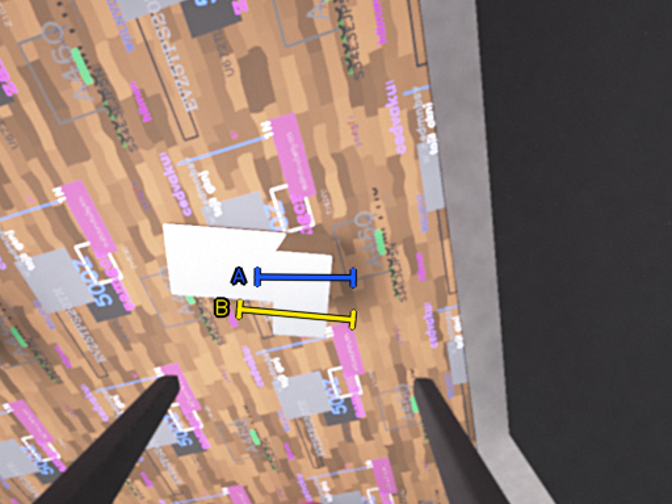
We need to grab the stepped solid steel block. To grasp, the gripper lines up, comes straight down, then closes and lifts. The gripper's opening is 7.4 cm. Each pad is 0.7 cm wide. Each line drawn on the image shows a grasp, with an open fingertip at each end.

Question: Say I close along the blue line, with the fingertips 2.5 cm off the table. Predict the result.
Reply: It's held firmly, and lifts cleanly.
